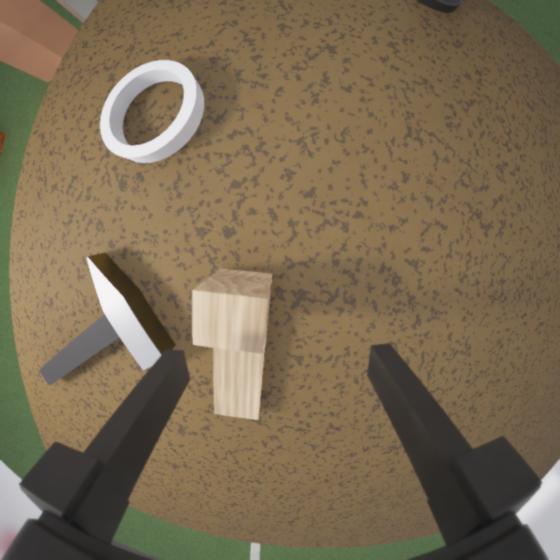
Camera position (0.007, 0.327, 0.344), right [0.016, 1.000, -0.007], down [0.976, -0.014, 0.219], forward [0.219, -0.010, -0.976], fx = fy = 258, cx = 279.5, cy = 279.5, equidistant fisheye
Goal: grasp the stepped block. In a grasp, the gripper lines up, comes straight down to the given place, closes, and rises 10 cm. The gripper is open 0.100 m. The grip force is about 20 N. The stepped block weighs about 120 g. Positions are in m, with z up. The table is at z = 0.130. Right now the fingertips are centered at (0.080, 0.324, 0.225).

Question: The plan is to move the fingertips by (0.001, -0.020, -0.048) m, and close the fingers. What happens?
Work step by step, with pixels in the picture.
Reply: Open fingertips: (183, 330) and (320, 328)
Their height above the table: 0.047 m
Way in: clear.
The fingers overlap it by 0.026 m from their tips.
Width at the pads: 0.047 m
Once gripped, the pads press on it about 5° from head-on.
Weight: about 120 g
Center of mass: (238, 335), 0.016 m horizontally from the middle of where it's gripped
The pads can hold that.
Answer: It's held firmly, and lifts cleanly.
